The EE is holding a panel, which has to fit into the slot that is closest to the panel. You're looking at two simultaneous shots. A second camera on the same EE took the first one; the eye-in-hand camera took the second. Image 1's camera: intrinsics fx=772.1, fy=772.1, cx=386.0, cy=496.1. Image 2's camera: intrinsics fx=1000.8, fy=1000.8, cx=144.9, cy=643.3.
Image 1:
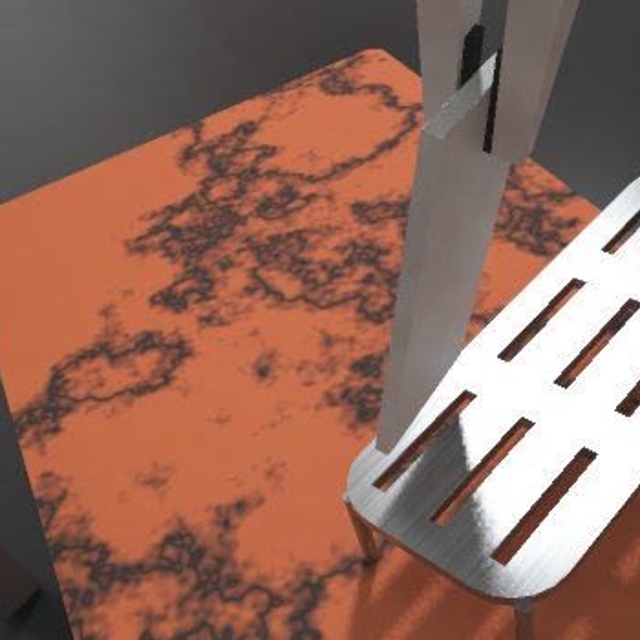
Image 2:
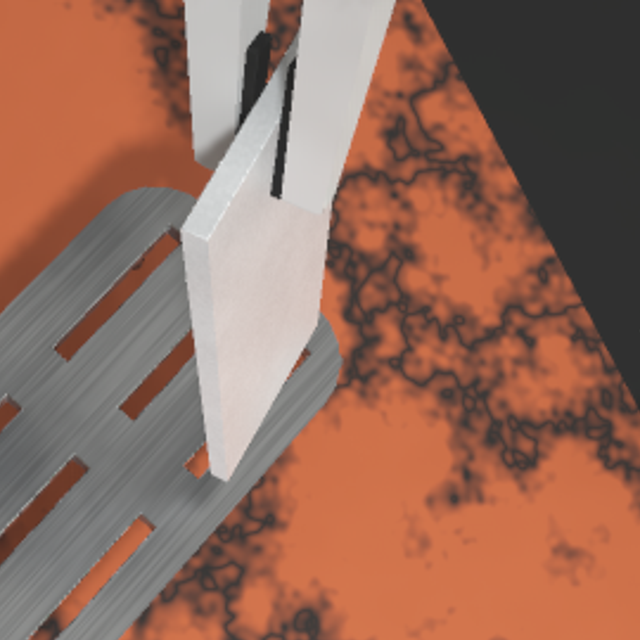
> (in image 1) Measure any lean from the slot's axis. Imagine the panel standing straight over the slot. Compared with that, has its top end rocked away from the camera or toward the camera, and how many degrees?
Toward the camera, 7 degrees.

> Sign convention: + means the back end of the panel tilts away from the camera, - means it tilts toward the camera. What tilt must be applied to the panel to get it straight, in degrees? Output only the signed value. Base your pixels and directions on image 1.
+7

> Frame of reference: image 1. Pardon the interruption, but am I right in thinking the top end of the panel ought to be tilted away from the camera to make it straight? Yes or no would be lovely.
Yes

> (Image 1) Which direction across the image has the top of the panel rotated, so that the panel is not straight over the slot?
Right

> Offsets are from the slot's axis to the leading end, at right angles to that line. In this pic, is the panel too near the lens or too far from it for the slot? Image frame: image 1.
Too far

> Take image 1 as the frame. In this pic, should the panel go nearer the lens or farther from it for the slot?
Nearer

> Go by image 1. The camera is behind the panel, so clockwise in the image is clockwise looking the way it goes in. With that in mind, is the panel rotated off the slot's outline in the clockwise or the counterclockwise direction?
It's rotated off in the counterclockwise direction.

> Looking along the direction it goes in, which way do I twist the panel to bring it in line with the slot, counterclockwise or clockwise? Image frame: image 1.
Twist it 11° clockwise.

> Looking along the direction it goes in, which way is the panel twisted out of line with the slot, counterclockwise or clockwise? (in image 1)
It's twisted 11° counterclockwise out of line.
